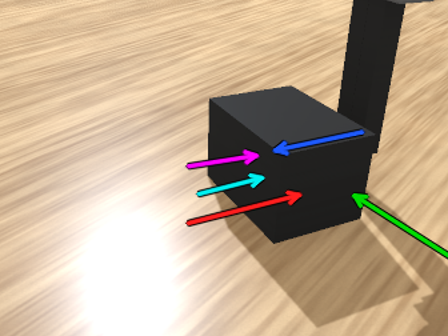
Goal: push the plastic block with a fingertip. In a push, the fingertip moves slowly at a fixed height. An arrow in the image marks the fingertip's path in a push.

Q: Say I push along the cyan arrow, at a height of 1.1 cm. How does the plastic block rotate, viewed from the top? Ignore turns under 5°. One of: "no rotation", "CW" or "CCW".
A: no rotation
